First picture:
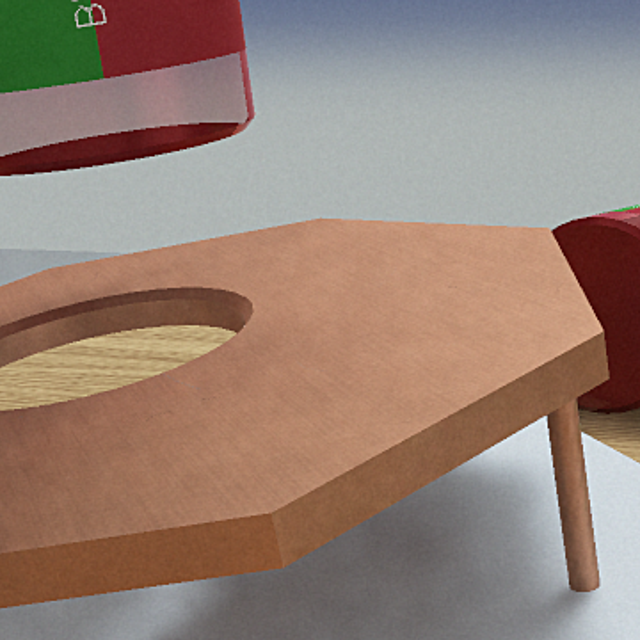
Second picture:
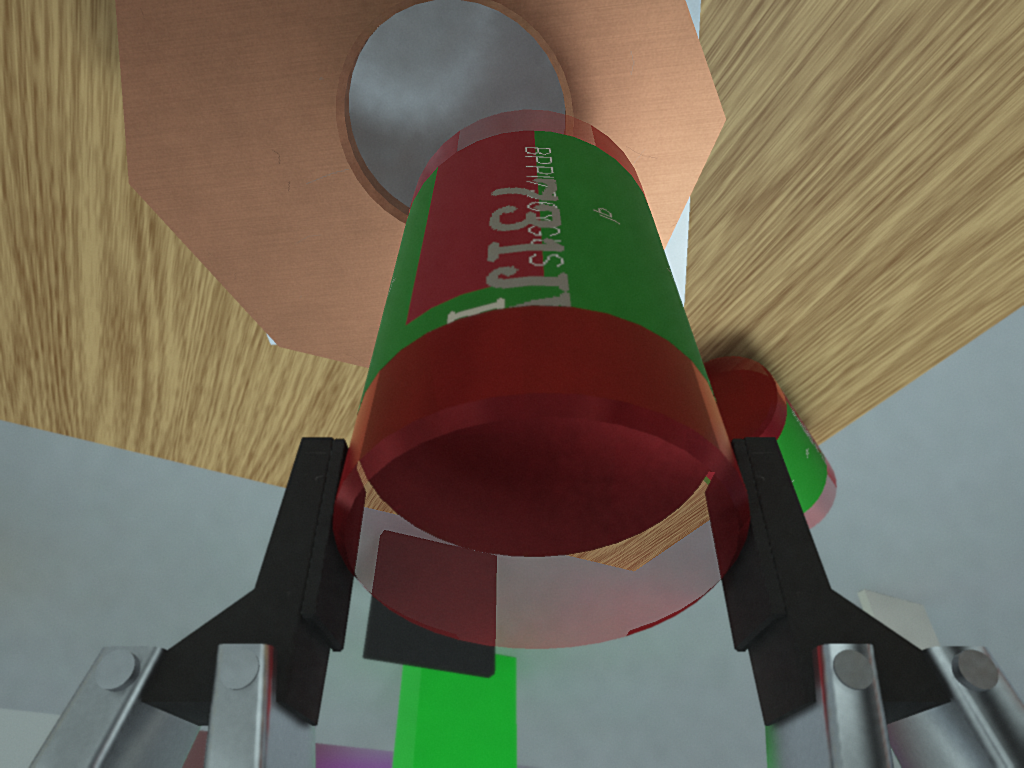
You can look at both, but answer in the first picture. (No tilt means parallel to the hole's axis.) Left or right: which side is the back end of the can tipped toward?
Right
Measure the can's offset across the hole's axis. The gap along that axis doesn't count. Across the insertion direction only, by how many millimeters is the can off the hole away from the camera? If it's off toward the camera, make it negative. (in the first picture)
+22 mm
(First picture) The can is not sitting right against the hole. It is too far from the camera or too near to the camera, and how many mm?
Too far from the camera, by 22 mm.
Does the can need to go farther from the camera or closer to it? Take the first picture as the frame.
Closer to the camera, by 22 mm.
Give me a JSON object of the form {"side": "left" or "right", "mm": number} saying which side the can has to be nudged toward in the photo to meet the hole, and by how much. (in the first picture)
{"side": "left", "mm": 14}
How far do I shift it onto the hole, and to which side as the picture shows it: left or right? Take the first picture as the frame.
14 mm to the left
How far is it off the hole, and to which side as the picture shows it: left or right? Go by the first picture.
14 mm to the right
